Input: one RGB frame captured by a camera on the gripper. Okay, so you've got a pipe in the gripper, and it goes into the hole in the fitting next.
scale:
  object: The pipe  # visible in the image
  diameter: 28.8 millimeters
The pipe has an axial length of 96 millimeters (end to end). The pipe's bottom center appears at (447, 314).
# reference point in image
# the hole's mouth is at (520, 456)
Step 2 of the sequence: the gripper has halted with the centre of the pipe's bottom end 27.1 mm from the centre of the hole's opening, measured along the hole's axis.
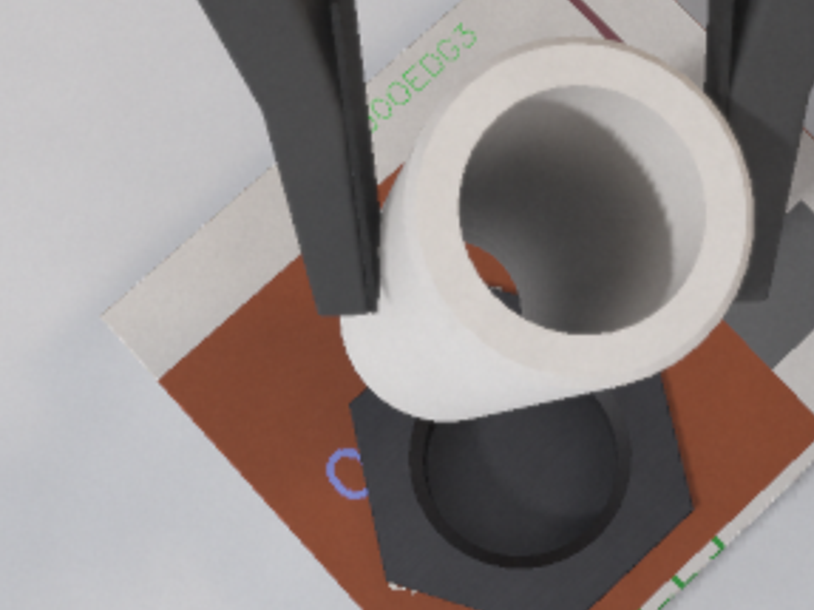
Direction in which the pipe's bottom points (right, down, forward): [-0.16, 0.10, 0.98]
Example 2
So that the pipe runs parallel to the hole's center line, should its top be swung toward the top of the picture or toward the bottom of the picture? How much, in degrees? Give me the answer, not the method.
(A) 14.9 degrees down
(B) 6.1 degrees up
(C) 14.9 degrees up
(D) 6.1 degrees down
B
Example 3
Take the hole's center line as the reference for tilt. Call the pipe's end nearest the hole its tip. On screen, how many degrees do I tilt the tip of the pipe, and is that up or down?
6.1°, down
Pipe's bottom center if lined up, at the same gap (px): (518, 432)
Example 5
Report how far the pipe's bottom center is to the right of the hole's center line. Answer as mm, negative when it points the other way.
-9.6
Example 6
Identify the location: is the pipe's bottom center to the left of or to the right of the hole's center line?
Left
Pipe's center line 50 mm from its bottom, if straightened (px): (423, 222)
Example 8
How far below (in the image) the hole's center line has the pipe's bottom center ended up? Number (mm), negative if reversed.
-16.1
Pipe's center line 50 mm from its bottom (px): (501, 273)
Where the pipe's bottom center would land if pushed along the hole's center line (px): (456, 349)
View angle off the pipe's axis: 8.3 degrees
